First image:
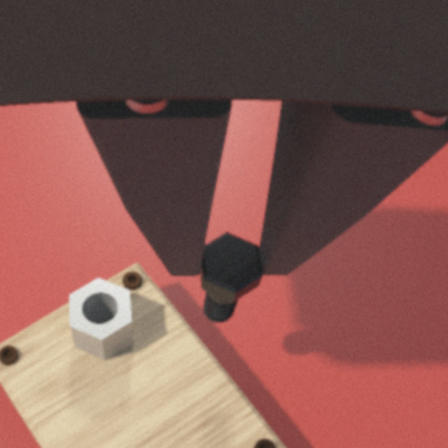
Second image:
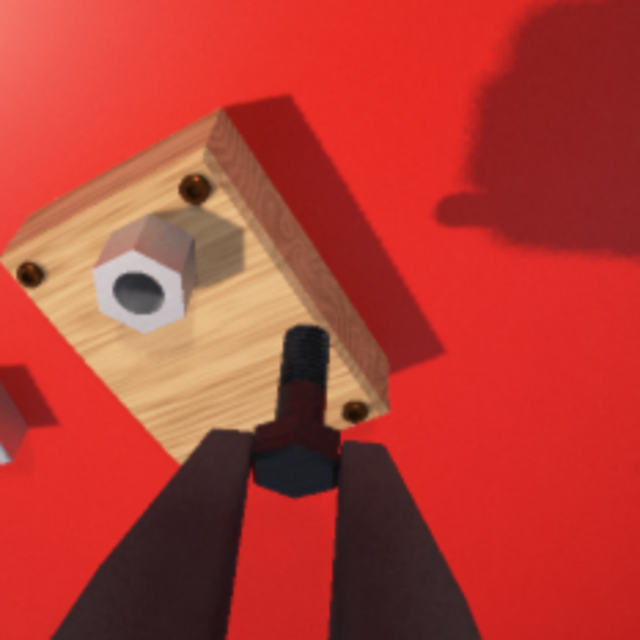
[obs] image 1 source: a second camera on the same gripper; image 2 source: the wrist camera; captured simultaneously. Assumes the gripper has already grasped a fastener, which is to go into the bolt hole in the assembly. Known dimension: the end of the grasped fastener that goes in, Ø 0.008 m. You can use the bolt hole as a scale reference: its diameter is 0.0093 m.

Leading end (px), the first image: (218, 308)
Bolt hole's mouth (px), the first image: (99, 308)
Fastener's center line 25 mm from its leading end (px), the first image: (230, 265)
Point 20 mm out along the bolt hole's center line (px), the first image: (93, 265)
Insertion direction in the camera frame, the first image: [0.00, 0.40, 0.92]
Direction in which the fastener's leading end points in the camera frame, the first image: [0.00, 0.27, 0.96]
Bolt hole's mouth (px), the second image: (138, 293)
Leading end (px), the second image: (307, 338)
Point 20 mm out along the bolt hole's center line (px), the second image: (108, 369)
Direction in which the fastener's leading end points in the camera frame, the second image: [0.09, -0.60, 0.79]
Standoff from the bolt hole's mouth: 4 mm
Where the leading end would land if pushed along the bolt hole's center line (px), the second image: (308, 324)
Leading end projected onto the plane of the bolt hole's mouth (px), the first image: (217, 316)

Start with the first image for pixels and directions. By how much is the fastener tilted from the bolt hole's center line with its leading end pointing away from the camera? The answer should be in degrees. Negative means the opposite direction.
7

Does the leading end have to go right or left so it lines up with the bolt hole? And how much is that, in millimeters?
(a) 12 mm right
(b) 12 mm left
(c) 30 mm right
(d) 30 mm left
d

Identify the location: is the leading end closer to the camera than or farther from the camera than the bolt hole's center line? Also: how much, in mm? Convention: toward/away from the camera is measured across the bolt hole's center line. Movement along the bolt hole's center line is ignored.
Closer, 2 mm

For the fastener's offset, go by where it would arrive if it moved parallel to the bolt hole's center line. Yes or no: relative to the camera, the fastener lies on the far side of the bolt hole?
No
